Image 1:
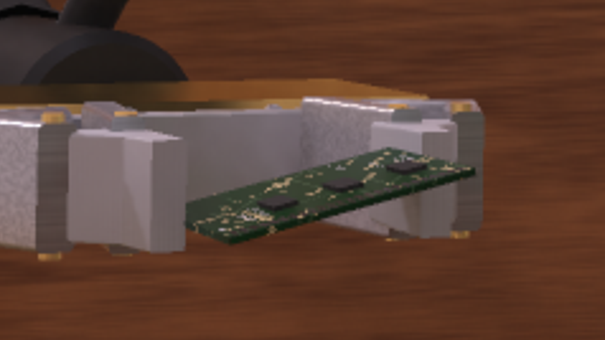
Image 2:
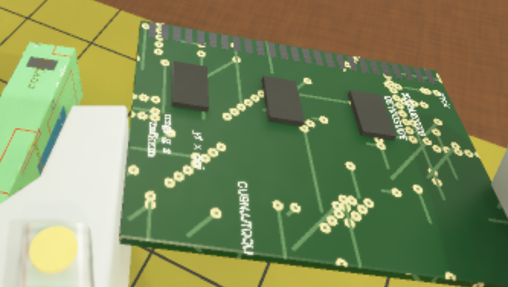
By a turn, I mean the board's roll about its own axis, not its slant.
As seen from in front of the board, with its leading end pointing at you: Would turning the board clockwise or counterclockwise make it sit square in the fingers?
clockwise
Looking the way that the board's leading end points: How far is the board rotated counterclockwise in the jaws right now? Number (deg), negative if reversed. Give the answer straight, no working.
-12
